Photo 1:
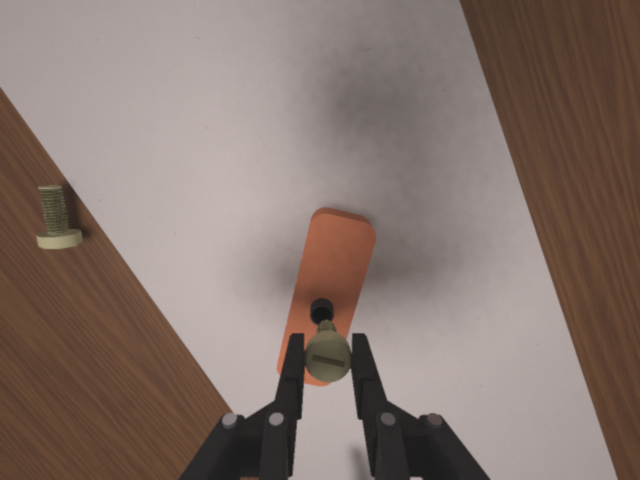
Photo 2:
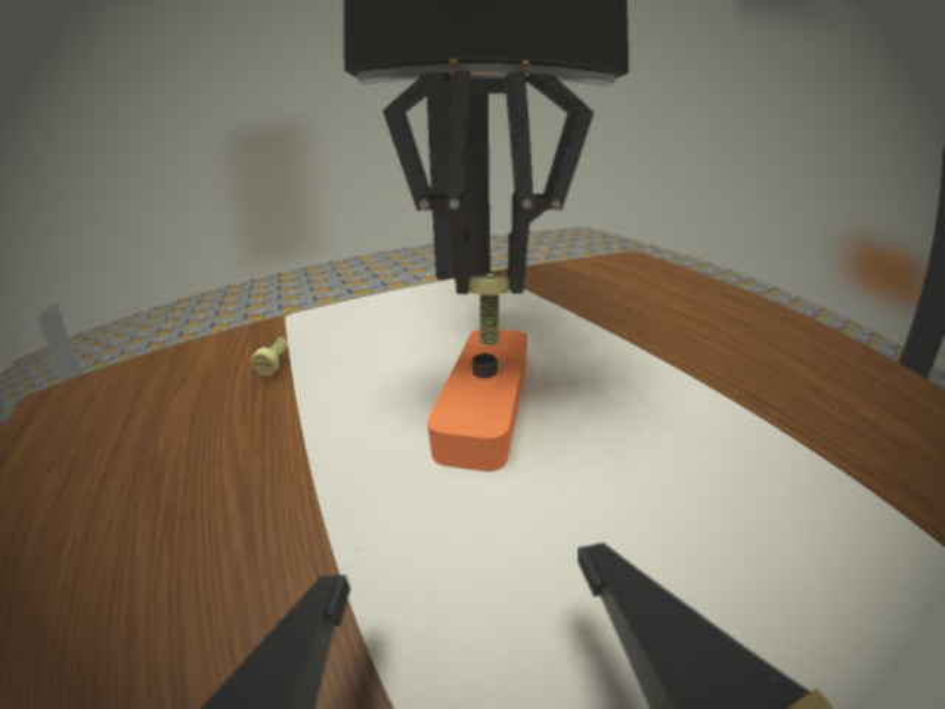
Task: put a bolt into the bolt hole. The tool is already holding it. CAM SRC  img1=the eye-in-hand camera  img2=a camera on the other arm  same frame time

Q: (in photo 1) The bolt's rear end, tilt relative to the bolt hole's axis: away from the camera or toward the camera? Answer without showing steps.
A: Toward

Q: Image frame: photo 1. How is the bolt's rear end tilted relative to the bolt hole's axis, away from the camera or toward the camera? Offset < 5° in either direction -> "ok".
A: Toward

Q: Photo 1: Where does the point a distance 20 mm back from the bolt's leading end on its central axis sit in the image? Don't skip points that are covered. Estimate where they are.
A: (327, 344)

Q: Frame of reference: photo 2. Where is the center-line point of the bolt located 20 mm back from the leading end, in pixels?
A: (489, 309)

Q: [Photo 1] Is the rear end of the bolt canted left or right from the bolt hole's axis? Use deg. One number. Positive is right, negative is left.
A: 0.9

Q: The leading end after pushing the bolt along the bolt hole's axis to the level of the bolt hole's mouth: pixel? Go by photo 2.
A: (489, 361)

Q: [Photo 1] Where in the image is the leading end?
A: (326, 329)

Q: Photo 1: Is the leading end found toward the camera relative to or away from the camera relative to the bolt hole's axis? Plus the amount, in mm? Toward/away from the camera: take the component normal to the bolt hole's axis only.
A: 2.8 mm away

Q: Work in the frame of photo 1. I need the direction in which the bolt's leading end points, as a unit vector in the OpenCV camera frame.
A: [0.00, -0.08, 1.00]

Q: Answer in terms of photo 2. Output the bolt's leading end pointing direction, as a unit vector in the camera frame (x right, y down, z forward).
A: [0.02, 0.95, 0.30]

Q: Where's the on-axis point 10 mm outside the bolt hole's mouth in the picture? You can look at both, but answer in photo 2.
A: (484, 344)

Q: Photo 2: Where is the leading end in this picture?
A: (489, 343)

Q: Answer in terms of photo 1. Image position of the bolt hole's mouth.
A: (321, 315)

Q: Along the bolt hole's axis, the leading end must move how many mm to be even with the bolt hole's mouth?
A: 11.4 mm

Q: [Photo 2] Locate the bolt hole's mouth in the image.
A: (484, 358)

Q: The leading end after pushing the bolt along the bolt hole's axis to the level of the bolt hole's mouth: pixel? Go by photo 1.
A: (326, 319)

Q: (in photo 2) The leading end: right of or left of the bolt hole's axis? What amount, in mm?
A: 3.1 mm right

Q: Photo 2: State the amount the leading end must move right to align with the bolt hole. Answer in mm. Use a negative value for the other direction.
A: -3.1
